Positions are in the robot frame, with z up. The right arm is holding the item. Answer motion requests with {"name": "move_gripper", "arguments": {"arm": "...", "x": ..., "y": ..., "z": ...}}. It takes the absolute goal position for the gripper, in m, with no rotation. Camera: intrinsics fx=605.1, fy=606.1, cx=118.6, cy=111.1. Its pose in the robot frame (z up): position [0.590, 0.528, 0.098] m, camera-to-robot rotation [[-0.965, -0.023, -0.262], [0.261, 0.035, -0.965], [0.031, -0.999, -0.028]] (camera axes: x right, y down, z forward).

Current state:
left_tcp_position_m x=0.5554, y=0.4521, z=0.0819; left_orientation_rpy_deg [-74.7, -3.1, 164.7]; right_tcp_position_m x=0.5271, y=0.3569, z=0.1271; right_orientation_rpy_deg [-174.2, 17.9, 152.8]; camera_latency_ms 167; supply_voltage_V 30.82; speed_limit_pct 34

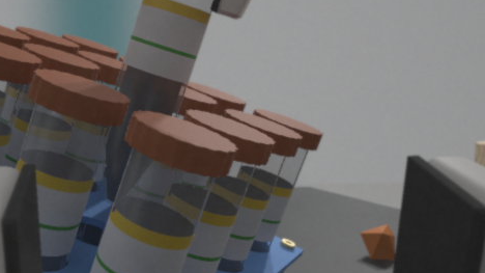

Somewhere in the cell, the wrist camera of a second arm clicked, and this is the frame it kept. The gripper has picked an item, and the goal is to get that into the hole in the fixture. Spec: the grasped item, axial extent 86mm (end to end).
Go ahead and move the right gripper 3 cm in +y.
{"name": "move_gripper", "arguments": {"arm": "right", "x": 0.5271, "y": 0.3869, "z": 0.1271}}
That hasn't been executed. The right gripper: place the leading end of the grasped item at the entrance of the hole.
{"name": "move_gripper", "arguments": {"arm": "right", "x": 0.5326, "y": 0.3529, "z": 0.1175}}
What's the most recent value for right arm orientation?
[-174.2, 17.9, 152.8]
